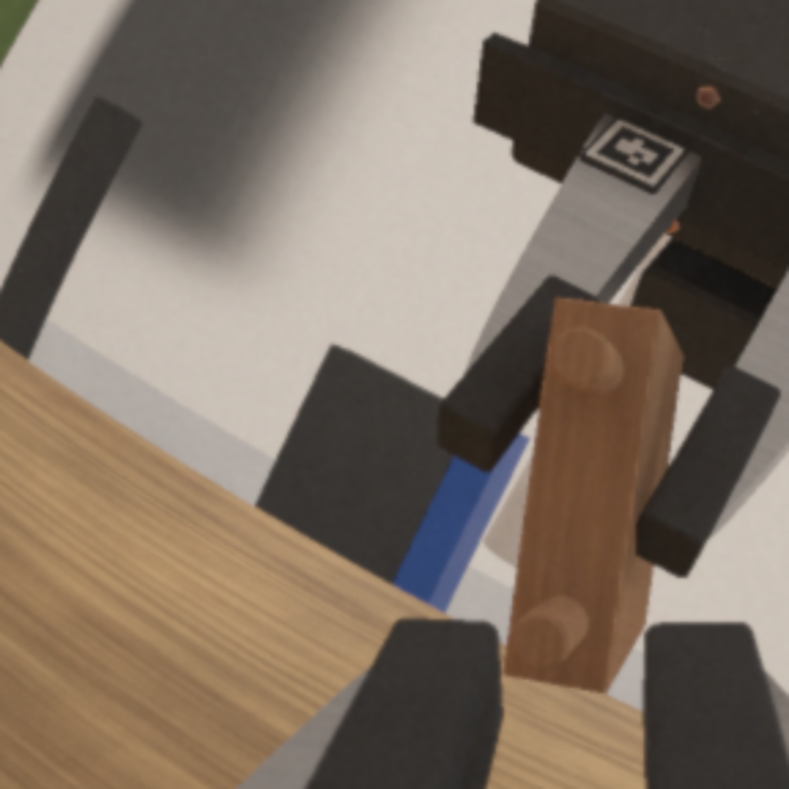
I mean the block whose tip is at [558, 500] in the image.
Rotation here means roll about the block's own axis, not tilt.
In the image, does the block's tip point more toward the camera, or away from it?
toward

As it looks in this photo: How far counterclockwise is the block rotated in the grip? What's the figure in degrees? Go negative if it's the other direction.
20

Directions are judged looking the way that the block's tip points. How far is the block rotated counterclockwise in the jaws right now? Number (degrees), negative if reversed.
-20

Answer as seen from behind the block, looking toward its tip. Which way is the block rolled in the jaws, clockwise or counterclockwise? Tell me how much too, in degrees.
clockwise, 20°

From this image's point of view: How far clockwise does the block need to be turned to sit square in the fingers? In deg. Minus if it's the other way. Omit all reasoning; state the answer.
20
